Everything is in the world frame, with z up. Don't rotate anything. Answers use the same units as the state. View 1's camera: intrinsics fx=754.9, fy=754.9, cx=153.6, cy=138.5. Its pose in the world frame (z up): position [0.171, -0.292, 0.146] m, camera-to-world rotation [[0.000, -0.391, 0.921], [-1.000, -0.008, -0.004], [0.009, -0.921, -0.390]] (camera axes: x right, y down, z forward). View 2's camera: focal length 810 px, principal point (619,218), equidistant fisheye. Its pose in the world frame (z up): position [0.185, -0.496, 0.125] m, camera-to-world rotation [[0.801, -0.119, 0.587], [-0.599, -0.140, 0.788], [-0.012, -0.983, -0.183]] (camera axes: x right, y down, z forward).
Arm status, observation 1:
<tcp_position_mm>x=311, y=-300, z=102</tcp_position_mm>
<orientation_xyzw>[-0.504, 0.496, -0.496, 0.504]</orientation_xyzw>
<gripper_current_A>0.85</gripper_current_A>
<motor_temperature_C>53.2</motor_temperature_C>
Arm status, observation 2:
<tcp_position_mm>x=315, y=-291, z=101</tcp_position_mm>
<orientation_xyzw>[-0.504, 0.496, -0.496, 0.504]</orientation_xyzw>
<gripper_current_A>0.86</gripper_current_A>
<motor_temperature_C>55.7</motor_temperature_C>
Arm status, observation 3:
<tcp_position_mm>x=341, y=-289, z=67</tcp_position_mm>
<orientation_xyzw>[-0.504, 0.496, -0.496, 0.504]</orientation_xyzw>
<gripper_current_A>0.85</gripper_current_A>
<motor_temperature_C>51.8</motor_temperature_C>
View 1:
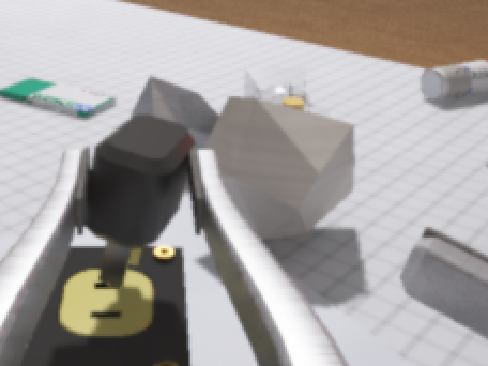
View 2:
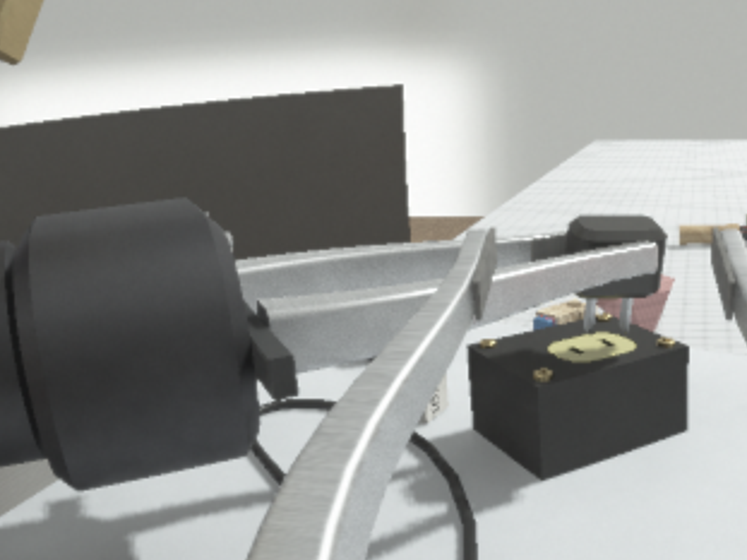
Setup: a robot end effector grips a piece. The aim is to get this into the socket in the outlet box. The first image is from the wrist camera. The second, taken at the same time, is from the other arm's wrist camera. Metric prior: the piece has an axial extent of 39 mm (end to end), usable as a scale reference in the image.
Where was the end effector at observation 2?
x=315, y=-291, z=101
